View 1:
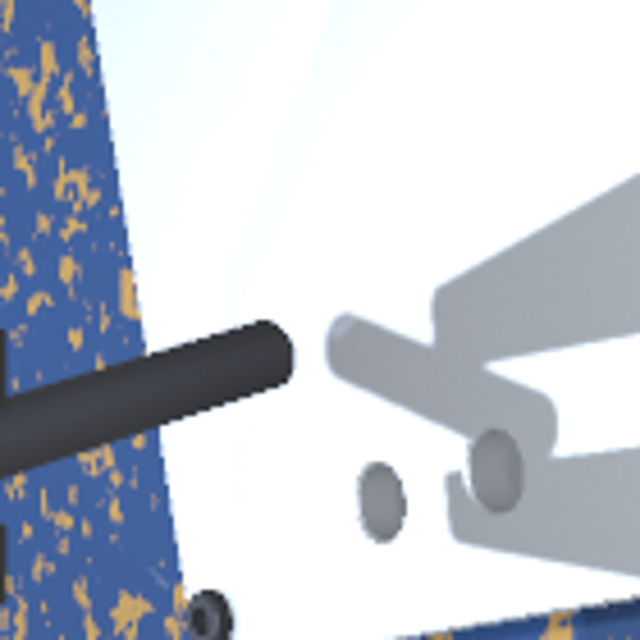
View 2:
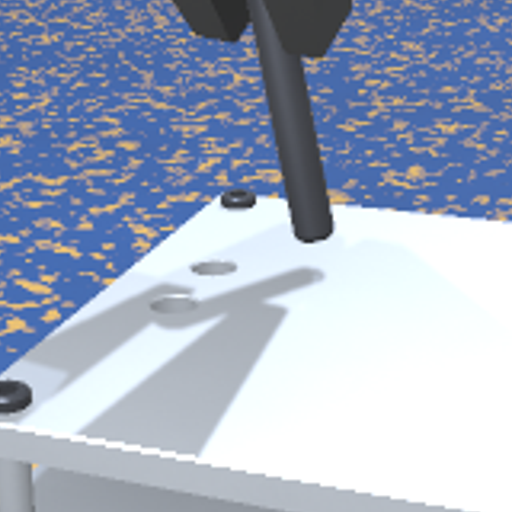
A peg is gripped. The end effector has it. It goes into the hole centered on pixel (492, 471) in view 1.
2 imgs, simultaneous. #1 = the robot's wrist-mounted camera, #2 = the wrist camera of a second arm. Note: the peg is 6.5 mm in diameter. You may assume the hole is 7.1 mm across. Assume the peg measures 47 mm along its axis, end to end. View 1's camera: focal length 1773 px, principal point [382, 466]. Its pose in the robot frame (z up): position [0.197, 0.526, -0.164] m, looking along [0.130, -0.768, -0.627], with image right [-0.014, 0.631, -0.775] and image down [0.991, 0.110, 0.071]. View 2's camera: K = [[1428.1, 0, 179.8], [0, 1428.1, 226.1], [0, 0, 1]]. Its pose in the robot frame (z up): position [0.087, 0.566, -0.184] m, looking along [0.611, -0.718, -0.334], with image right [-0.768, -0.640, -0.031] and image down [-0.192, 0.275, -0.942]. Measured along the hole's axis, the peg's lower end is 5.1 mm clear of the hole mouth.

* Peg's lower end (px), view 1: [280, 350]
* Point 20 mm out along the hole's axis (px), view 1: [306, 490]
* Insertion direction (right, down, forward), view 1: [0.78, -0.07, 0.63]
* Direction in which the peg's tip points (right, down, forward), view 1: [0.75, -0.29, 0.60]
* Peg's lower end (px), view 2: [315, 238]
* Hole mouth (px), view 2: [173, 303]
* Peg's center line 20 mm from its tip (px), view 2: [291, 115]
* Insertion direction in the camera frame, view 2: [0.03, 0.94, 0.33]
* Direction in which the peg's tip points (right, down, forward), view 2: [0.21, 0.96, 0.21]
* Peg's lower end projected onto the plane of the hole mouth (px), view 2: [315, 268]
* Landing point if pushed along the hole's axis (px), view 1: [323, 348]
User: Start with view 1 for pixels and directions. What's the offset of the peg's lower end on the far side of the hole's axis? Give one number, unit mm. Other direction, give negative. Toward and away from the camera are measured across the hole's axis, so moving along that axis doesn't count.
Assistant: 22.9
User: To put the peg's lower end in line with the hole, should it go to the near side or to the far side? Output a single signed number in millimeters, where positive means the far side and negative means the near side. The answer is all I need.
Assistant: -22.9
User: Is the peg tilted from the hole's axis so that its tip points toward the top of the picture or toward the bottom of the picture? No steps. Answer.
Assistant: Up
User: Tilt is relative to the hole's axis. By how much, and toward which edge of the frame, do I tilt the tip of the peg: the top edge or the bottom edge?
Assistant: 13° toward the bottom edge
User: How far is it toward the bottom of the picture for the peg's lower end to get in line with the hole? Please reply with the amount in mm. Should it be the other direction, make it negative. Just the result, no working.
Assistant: 12.1
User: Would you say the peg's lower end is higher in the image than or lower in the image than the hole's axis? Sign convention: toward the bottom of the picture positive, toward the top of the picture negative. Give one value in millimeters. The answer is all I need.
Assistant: -12.1
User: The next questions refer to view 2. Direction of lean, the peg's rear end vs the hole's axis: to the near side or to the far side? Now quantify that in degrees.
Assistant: Far side, 7°
